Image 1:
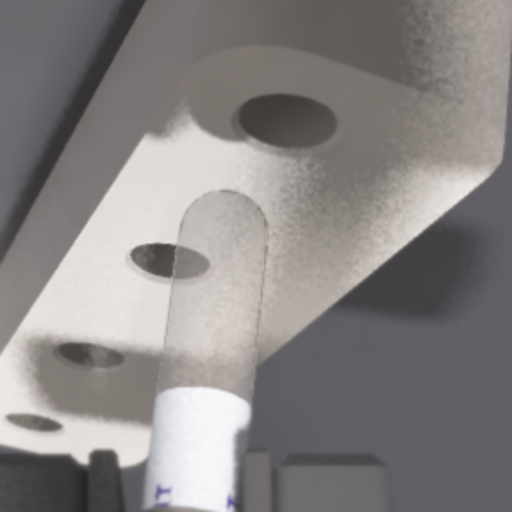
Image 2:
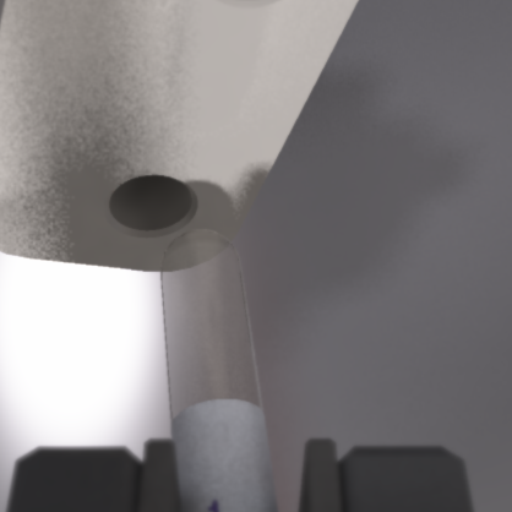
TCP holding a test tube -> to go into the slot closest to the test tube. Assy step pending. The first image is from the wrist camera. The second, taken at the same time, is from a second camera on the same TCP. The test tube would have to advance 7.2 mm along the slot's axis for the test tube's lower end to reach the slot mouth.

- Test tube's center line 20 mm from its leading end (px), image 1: [205, 383]
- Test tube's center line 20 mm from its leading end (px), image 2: [215, 401]
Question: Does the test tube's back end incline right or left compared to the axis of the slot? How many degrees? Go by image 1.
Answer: Right, 1°
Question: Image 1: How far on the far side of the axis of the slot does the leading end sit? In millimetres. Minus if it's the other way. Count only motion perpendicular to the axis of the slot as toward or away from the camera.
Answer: 2.2
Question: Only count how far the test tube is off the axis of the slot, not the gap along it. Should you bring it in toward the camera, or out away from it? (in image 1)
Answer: In toward the camera
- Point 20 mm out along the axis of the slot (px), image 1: [262, 311]
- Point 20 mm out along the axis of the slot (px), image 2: [164, 353]
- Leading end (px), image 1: [228, 196]
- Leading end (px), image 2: [197, 238]
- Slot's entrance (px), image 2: [151, 207]
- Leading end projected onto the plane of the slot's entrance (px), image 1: [237, 133]
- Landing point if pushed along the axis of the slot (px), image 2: [191, 190]
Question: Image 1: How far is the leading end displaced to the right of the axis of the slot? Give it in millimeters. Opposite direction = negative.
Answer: -4.7
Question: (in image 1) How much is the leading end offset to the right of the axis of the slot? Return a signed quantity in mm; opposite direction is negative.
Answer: -4.7
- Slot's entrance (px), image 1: [286, 126]
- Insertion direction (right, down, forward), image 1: [0.14, -0.94, 0.32]
